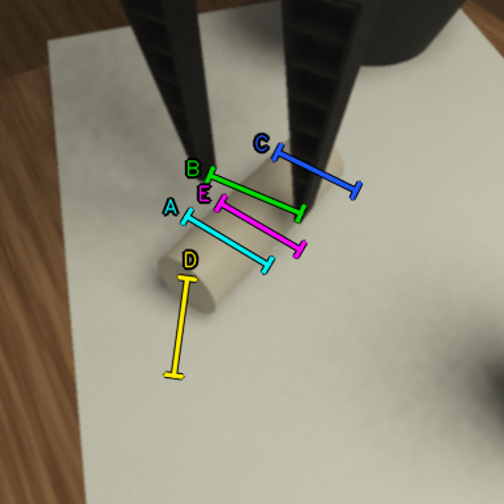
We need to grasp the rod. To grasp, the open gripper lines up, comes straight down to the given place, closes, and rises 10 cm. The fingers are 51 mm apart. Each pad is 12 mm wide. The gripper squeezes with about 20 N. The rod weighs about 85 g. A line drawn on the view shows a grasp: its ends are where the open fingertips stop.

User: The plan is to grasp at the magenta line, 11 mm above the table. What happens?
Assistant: It's held firmly, and lifts cleanly.
